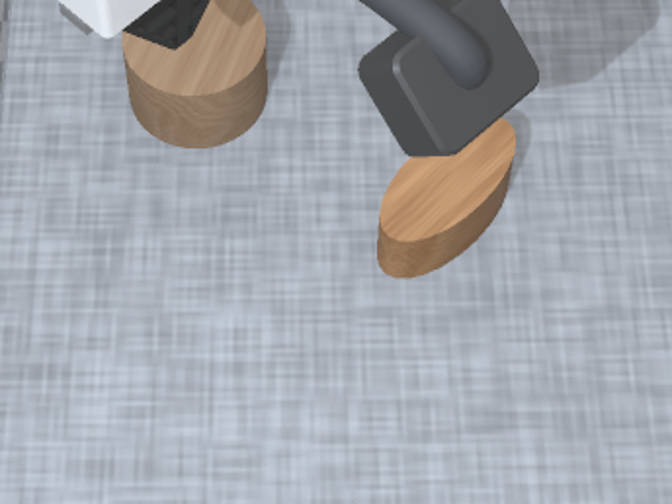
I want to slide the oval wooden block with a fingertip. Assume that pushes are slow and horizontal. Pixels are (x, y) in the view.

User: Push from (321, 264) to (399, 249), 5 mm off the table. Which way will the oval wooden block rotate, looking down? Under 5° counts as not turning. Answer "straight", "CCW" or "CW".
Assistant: CCW
